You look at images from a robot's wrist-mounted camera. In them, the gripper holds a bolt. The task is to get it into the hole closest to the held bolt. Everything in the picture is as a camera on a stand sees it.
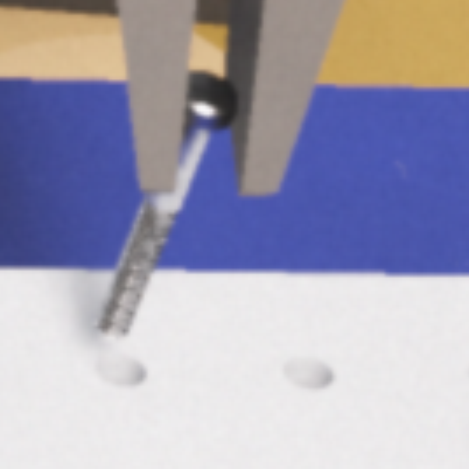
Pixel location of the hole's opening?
[121, 370]
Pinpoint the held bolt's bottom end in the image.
[111, 328]
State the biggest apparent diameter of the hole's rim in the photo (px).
52 px
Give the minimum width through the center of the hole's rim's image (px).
32 px
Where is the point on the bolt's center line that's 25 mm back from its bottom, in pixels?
[206, 92]
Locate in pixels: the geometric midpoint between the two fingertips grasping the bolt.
[198, 139]
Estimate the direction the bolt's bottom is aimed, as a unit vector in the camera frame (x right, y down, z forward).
[-0.23, 0.75, 0.63]
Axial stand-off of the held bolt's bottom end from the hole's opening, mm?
4.3 mm
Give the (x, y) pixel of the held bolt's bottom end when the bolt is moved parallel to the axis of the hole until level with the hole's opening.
[102, 367]
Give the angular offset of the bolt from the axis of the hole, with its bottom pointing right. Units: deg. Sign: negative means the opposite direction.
-7.5
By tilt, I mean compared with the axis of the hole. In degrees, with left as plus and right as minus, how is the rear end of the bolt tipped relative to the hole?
-7.5°
